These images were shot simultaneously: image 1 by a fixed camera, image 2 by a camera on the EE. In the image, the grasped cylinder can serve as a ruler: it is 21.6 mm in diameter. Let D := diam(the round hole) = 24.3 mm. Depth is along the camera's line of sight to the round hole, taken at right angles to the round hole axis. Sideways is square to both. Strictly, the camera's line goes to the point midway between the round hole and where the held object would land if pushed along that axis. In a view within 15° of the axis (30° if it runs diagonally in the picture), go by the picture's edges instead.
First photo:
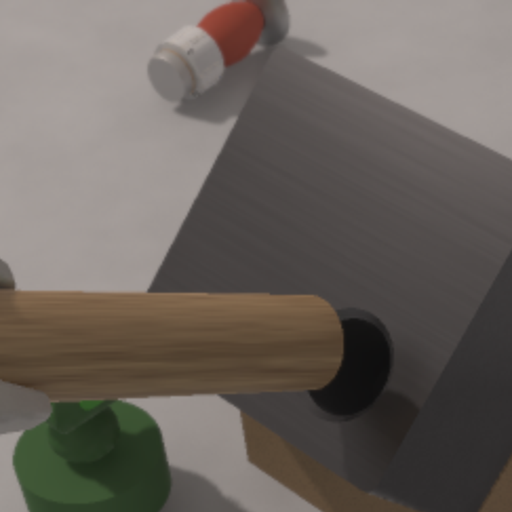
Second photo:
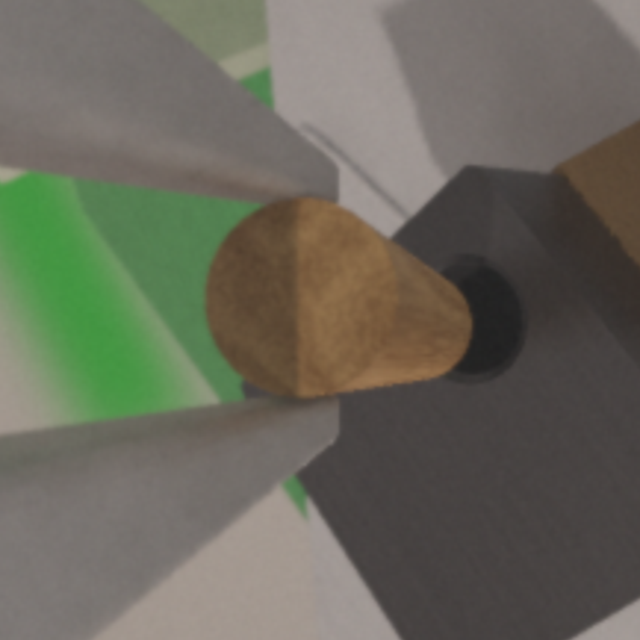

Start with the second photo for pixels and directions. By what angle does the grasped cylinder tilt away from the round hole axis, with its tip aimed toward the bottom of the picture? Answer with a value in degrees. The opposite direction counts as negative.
+4
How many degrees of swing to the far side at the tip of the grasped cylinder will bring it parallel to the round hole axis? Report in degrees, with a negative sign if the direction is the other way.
-21
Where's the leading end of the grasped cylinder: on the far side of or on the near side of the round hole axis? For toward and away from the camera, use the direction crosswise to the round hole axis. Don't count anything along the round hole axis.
far side
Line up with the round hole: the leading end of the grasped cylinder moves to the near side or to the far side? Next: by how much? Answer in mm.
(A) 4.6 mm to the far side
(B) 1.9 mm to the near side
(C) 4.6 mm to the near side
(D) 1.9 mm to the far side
B
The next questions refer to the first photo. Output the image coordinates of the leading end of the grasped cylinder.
[310, 342]
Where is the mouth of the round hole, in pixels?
[343, 365]
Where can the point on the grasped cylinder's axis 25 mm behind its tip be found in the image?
[228, 344]
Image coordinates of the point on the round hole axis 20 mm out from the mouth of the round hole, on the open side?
[299, 343]
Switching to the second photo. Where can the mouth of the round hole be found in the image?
[465, 319]
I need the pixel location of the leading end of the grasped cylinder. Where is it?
[417, 325]
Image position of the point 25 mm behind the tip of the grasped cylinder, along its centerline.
[396, 320]
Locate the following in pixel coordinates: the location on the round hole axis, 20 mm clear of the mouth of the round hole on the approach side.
[422, 328]
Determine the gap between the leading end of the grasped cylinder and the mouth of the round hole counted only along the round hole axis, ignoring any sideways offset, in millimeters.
18.4 mm
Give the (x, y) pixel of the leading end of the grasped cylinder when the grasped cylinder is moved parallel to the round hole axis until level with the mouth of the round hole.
[456, 317]
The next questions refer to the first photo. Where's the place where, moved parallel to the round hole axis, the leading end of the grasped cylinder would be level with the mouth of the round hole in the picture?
[350, 362]
